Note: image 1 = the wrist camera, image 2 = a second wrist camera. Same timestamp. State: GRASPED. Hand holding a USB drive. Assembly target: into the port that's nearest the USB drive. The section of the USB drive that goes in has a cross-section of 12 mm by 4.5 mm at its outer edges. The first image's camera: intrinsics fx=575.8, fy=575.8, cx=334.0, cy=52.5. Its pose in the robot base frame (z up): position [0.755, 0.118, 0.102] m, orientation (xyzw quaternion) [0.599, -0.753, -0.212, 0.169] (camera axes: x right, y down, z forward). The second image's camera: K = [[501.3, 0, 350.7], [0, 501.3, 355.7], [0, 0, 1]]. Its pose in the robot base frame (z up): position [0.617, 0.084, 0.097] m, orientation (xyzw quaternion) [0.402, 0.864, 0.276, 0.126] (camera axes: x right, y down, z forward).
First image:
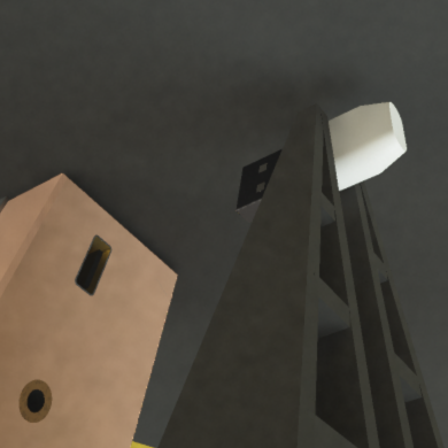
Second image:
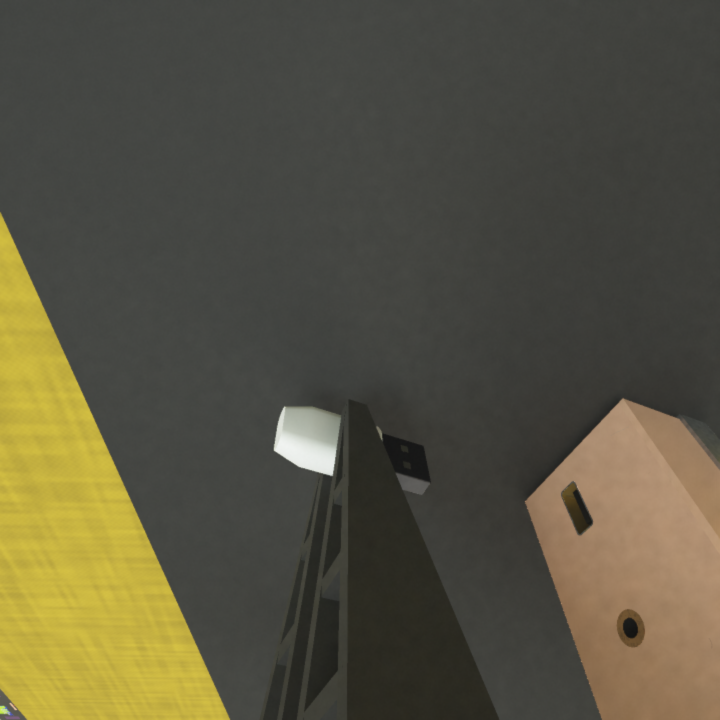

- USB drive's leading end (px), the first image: [245, 194]
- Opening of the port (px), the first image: [94, 264]
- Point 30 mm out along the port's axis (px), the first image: [199, 217]
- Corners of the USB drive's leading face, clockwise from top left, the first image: [242, 166], [254, 179], [248, 224], [234, 210]
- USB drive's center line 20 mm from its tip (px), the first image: [328, 156]
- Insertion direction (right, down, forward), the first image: [-0.86, 0.43, 0.27]
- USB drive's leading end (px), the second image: [423, 469]
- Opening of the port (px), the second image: [576, 507]
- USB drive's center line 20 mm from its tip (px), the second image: [344, 446]
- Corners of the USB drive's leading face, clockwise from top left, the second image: [424, 445], [431, 483], [422, 495], [415, 457]
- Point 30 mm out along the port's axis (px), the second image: [473, 477]
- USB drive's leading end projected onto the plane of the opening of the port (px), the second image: [574, 514]
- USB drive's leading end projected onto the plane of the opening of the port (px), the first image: [88, 265]

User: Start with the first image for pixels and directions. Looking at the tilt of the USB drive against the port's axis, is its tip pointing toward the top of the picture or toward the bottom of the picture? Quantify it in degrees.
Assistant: 0°

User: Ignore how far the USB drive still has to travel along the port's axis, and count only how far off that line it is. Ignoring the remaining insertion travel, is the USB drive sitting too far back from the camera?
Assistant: No.

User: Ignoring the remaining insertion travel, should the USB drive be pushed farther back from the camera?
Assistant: Yes.

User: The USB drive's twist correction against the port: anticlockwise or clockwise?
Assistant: The twist correction is clockwise.

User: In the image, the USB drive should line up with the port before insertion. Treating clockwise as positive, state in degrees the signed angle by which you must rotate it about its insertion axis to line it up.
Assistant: +2°
